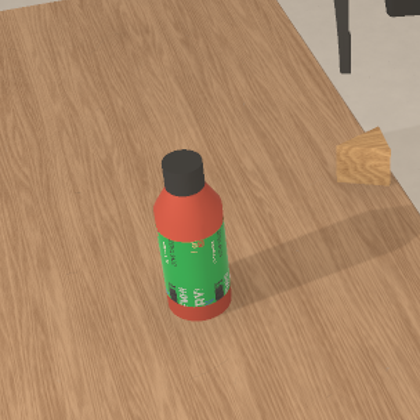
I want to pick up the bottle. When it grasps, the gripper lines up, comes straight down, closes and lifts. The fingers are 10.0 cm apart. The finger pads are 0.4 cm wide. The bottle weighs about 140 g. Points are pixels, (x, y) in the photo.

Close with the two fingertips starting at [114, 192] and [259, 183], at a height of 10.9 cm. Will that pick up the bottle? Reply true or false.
true
